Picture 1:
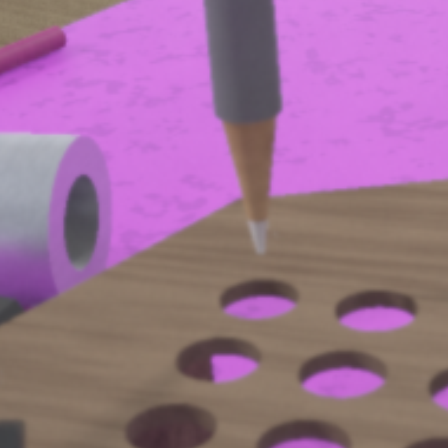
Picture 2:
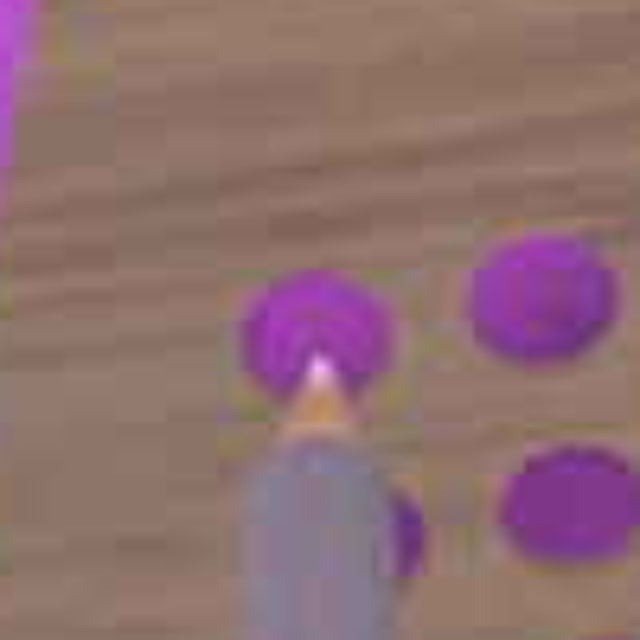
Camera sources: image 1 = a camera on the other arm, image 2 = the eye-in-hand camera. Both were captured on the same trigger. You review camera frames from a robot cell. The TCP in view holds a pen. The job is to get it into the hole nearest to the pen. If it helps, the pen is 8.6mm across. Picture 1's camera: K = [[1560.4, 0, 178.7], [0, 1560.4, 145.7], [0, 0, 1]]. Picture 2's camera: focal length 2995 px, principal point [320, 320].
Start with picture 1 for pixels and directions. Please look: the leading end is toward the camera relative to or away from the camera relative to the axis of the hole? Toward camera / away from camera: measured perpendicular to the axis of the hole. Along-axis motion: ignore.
away
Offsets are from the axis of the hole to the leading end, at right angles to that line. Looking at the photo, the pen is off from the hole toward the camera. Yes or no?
No
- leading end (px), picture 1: [261, 252]
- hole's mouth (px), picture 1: [259, 298]
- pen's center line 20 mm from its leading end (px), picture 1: [248, 107]
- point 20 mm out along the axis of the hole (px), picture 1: [246, 155]
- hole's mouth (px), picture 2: [317, 343]
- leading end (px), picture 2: [321, 365]
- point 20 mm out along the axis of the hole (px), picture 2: [316, 470]
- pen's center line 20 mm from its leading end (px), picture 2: [320, 500]
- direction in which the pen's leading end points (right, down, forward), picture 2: [0.00, -0.39, 0.92]
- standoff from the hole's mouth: 6.1 mm
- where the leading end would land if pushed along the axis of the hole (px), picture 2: [321, 329]
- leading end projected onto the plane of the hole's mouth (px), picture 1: [264, 294]
